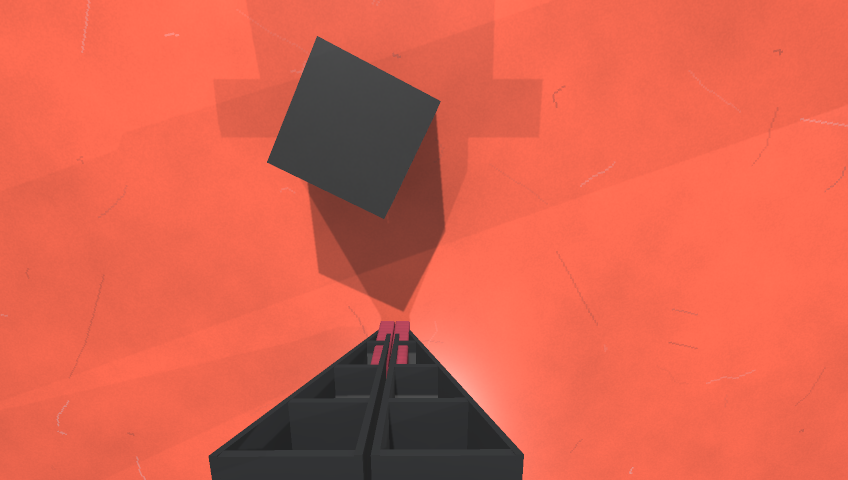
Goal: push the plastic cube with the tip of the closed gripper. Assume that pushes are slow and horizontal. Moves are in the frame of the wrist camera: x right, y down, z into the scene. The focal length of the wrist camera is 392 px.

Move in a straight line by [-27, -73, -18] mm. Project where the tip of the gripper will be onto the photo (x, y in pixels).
[309, 132]

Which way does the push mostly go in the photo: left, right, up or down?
up

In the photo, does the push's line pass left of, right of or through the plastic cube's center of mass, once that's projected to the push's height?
Left of it

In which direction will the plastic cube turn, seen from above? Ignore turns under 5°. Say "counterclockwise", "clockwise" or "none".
clockwise

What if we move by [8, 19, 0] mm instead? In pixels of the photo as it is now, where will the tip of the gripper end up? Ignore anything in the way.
[417, 387]

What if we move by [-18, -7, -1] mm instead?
[347, 320]
